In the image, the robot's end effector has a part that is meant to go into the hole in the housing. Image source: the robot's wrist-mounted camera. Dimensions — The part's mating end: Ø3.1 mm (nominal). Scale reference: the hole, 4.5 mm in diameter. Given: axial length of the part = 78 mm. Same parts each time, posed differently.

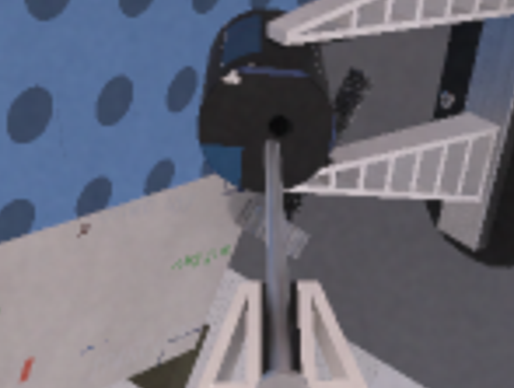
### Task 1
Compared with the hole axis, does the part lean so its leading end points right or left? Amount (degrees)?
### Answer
0 degrees
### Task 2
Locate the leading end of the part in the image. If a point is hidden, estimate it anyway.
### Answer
[271, 138]
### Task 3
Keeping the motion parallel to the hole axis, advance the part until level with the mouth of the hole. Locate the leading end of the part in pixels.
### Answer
[271, 127]

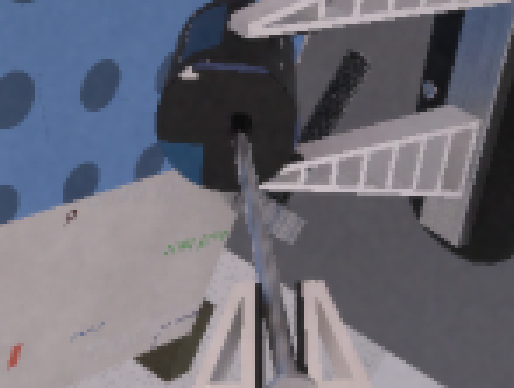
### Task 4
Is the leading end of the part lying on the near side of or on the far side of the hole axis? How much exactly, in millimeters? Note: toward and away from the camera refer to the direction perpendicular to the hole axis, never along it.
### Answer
Far side, 1.4 mm
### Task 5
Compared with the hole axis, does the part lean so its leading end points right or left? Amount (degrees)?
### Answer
Left, 7 degrees
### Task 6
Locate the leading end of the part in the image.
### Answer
[238, 132]
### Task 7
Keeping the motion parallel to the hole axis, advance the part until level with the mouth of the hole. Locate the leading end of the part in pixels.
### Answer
[239, 130]
